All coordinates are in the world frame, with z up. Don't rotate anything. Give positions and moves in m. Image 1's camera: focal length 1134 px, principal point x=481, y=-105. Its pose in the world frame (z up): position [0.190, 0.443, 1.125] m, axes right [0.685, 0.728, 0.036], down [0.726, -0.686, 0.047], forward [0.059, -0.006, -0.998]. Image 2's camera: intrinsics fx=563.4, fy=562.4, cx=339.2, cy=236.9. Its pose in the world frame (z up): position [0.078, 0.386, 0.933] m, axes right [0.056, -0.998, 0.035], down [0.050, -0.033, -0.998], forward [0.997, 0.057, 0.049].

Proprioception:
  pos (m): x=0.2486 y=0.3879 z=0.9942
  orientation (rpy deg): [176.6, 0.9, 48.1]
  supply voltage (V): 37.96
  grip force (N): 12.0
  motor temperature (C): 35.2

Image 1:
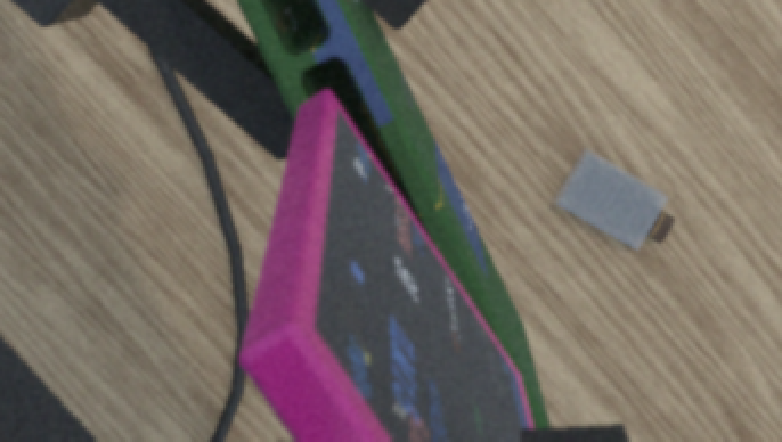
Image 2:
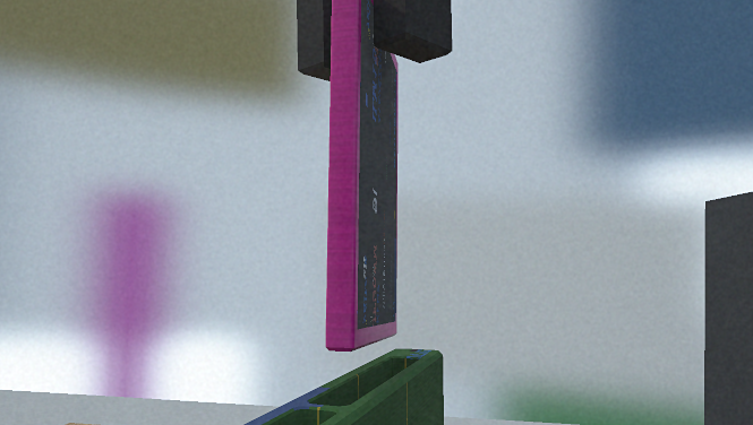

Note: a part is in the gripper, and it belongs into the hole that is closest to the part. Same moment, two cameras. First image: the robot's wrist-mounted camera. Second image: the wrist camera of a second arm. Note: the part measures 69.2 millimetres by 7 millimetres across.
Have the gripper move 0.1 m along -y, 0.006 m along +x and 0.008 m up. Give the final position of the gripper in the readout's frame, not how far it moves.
x=0.2546 y=0.2879 z=1.0022
